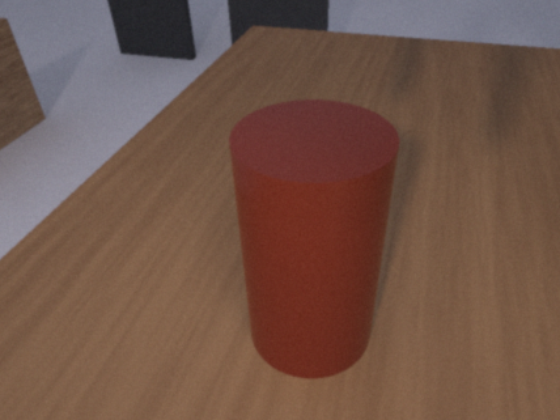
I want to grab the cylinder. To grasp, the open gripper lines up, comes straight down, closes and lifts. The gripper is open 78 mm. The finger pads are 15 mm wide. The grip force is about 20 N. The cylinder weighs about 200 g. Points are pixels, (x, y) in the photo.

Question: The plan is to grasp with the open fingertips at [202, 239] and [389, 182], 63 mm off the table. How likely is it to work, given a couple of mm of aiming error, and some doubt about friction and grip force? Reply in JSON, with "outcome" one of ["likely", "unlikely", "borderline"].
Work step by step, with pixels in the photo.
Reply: Way in: clear.
The fingers overlap it by 33 mm from their tips.
Width at the pads: 53 mm
Once gripped, the pads press on it head-on.
Weight: about 200 g
Center of mass: [311, 247], 6 mm horizontally from the middle of where it's gripped
The pads can hold that.
Answer: {"outcome": "likely"}
